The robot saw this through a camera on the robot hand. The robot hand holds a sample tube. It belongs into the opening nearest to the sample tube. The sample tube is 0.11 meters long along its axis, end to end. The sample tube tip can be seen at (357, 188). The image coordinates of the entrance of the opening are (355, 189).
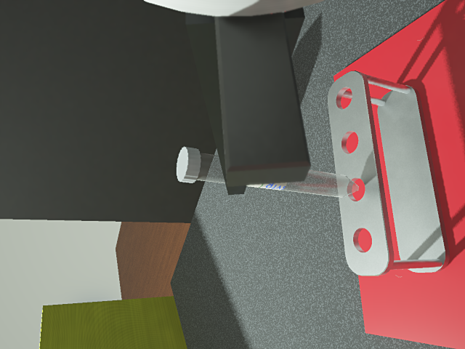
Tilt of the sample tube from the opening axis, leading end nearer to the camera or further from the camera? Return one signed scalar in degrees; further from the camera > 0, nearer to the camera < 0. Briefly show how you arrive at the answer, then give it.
Leading end at (357, 188)
50 mm back along its center line: (288, 178)
If it were straight, that would be at (289, 182)
The difference has a component of 1.1 px further from the camera
At about 1.1 px/mm, that's 1.1 / 1.1 = 1.0 mm
Its rear end leans asin(1.0 / 50) = 1° that way, so its leading end points nearer to the camera
Answer: -1

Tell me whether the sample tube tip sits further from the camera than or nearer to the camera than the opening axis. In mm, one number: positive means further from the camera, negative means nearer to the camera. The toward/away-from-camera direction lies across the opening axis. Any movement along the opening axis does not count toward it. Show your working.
Leading end at (357, 188), opening at (355, 189)
Gap along the axis ≈ 1.2 mm
Pushed straight in, it lands at (358, 188)
Its miss has a component of 2.6 px nearer to the camera
Scale that way ≈ 1.26 px/mm
Offset = 2.6 / 1.26 = 2.1 mm
Answer: -2.1
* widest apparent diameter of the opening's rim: 24 px
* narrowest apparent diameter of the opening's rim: 18 px
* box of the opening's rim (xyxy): [347, 177, 365, 201]
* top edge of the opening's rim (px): (356, 177)
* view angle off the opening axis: 44°
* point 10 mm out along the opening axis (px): (343, 188)
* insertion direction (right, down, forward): [0.89, 0.08, 0.45]
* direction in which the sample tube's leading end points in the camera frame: [0.89, 0.12, 0.43]
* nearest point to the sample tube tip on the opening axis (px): (354, 189)
